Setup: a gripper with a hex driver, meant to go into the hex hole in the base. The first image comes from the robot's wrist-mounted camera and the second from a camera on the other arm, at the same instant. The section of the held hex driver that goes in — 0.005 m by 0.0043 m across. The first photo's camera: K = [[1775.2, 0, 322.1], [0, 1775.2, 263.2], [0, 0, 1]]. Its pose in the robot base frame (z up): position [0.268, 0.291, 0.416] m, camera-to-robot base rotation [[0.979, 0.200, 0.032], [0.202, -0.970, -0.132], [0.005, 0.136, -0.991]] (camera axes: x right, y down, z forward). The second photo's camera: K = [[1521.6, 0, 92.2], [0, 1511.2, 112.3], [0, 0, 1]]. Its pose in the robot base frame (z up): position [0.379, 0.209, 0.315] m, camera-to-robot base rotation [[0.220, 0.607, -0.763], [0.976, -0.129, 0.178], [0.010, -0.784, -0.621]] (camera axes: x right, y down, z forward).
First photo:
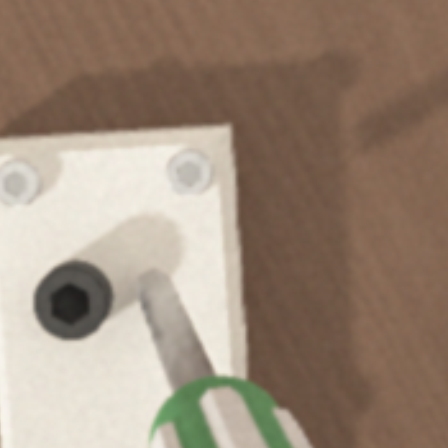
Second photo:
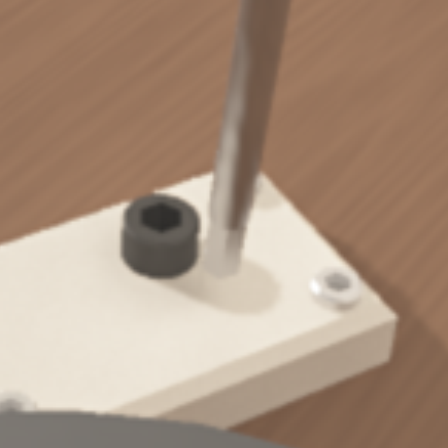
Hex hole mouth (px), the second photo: (161, 217)
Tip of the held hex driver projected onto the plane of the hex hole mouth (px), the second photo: (220, 267)
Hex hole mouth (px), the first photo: (70, 304)
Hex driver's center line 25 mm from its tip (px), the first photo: (170, 326)
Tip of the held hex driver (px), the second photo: (220, 264)
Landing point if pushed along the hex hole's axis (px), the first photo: (153, 285)
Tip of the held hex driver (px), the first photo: (153, 285)
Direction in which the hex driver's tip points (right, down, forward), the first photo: [-0.17, -0.18, 0.97]
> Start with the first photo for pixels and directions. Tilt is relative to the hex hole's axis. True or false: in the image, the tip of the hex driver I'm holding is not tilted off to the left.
False
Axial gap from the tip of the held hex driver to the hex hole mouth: 1 mm
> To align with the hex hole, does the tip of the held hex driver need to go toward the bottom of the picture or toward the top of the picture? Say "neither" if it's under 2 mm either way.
Down
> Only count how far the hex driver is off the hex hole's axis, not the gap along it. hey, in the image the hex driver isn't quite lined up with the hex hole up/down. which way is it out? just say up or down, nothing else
up
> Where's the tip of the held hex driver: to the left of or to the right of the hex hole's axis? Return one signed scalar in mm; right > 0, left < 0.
11
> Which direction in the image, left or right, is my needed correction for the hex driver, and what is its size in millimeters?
Left, 11 mm
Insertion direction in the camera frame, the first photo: [-0.01, -0.14, 0.99]
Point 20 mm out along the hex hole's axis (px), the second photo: (167, 90)
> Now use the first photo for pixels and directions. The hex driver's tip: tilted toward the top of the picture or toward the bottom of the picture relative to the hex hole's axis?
Up
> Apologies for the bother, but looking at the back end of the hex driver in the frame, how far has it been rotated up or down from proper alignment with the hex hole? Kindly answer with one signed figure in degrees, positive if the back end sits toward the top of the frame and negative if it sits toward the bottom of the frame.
-3°
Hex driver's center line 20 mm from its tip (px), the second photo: (239, 157)
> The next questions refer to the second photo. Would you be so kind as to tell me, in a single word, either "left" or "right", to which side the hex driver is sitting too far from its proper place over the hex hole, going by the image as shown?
right
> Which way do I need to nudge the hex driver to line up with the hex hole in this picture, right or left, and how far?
Left, 8 mm
